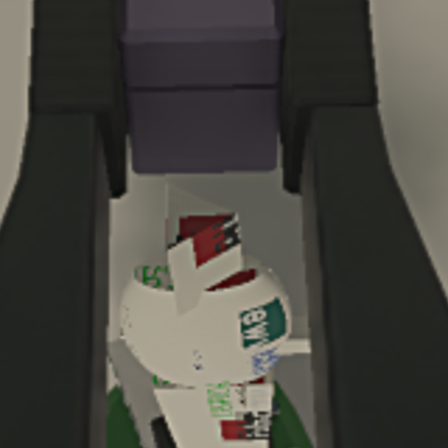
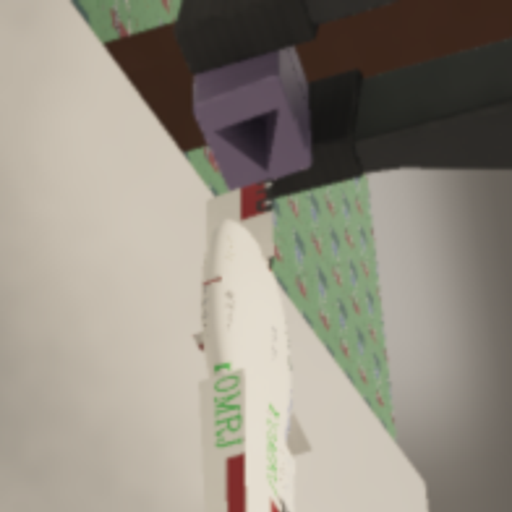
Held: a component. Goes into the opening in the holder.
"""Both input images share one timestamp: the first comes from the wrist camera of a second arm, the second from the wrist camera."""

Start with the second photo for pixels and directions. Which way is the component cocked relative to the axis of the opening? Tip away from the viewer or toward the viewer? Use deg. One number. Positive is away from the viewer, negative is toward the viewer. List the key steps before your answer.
If it were straight, the component would be seen about 33° from end-on
It's seen about 36° from end-on
Its tail end leans 36 - 33 = 3° away from the viewer, so its tip points toward the viewer
Answer: -3
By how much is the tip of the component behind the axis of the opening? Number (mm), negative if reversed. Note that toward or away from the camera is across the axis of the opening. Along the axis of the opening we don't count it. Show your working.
The second photo: tip at [246, 204], opening at [253, 137]
The first photo: tip at [190, 215], opening at [203, 122]
Let g be the gap along the axis, d the offset away from the second photo's camera, and s the offset to the right in the second photo
s ≈ -1.1 mm
In the second photo it looks 8.9 mm out along the axis: 0.51 g + 0.86 d = 8.9
In the first photo it looks 11.5 mm out along the axis: 0.59 g - 0.29 d + 0.76 s = 11.5
Solving: g = 20.1 mm, d = -1.6 mm
Answer: -1.6
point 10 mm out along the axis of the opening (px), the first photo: [204, 171]
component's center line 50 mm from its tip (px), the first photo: [215, 385]
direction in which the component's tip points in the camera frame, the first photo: [-0.07, -0.61, -0.79]
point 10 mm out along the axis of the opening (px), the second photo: [253, 174]
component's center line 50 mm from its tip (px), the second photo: [248, 459]
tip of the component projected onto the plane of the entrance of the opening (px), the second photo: [246, 127]
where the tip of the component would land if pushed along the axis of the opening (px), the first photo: [186, 119]
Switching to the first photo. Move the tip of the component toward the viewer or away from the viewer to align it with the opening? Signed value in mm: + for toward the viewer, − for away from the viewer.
0.5
